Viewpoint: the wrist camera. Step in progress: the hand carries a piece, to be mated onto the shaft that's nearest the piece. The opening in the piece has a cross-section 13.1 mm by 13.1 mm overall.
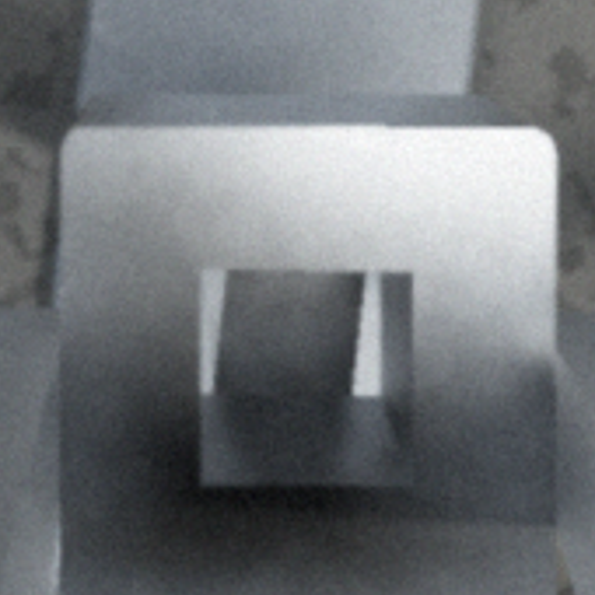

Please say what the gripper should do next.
Turn the piece 6° clockwise, as seen from its tail end. Move the piece 2.1 mm away from the camera. Then push it straight on.
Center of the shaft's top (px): (289, 333)
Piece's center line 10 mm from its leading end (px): (300, 349)
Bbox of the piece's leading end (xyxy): [79, 92, 500, 518]
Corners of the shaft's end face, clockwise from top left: (228, 254), (366, 271), (351, 412), (211, 395)
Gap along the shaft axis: 0.2 mm
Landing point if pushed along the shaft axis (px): (289, 303)
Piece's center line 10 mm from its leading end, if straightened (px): (300, 349)
